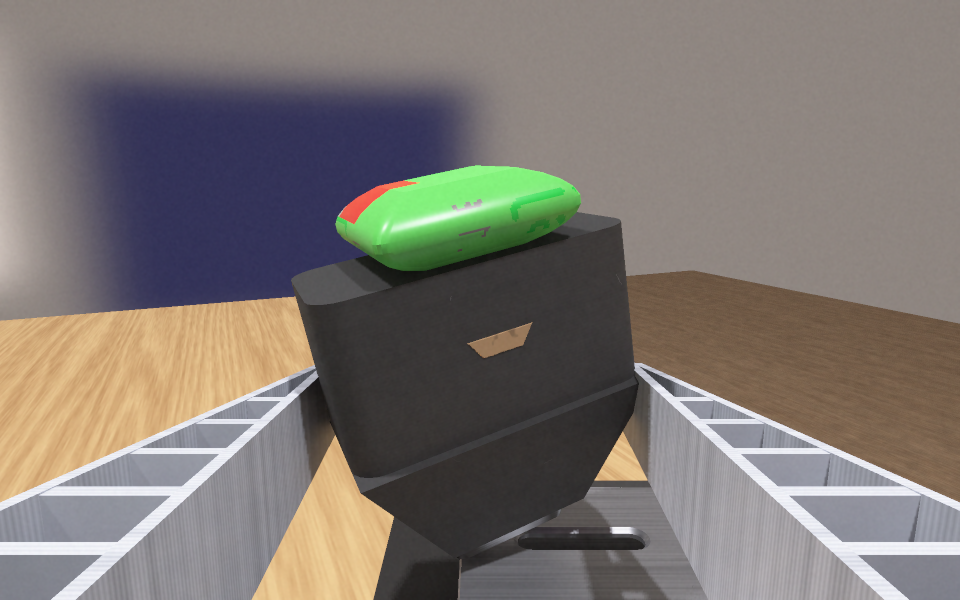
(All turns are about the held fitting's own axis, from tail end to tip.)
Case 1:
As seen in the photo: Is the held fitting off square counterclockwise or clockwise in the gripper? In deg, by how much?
counterclockwise, 24°
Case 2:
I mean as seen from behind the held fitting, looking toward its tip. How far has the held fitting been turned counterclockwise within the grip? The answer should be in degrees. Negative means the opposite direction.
+24
